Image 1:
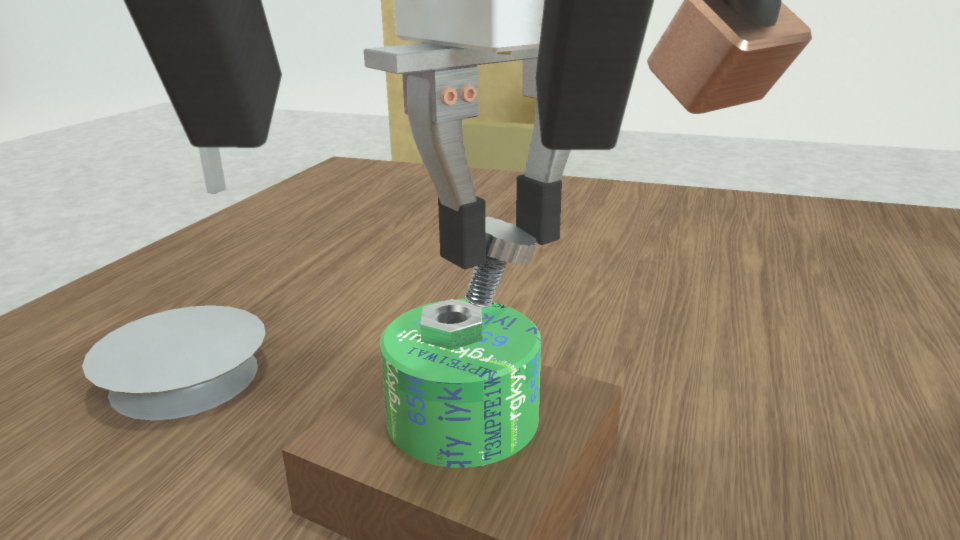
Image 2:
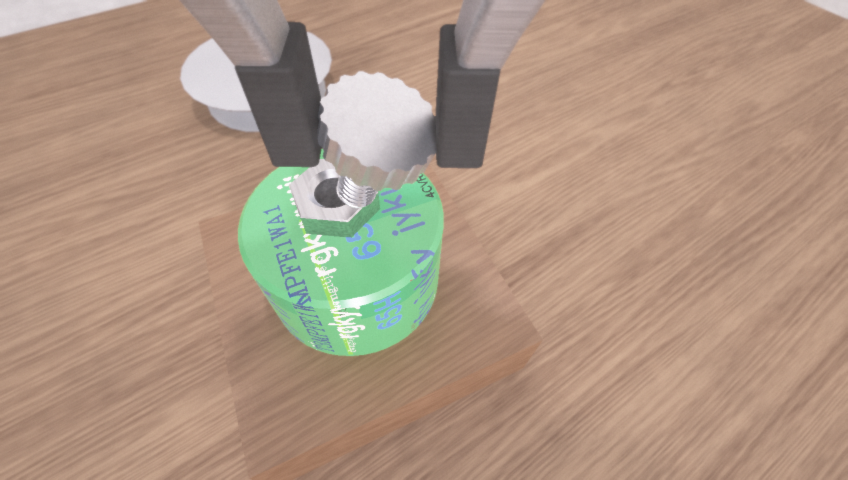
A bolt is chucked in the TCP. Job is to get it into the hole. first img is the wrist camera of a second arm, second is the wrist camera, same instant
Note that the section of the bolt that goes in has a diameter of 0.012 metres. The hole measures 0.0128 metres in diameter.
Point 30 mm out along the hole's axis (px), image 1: [449, 248]
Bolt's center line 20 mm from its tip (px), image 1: [493, 258]
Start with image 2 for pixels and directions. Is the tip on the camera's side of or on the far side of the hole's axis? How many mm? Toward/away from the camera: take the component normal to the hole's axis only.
8.7 mm to the camera's side
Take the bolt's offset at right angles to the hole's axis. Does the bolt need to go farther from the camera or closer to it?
Farther from the camera, by 8.7 mm.
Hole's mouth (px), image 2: [333, 187]
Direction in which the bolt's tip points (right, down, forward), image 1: [-0.33, 0.89, 0.32]
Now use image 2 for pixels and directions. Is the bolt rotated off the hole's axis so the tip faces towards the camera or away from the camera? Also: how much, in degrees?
13 degrees away
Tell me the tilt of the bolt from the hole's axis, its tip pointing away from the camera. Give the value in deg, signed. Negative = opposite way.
13
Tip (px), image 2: [355, 191]
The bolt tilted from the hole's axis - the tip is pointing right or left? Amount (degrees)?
16 degrees left
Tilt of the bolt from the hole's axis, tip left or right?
Left
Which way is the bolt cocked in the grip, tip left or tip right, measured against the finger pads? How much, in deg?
18 degrees left
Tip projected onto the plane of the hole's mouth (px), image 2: [357, 204]
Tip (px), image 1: [477, 301]
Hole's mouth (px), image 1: [451, 314]
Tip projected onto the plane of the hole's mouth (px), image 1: [477, 314]
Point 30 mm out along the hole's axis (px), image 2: [314, 109]
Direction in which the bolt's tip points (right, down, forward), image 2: [-0.34, 0.41, 0.85]
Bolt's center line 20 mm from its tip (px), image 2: [371, 151]
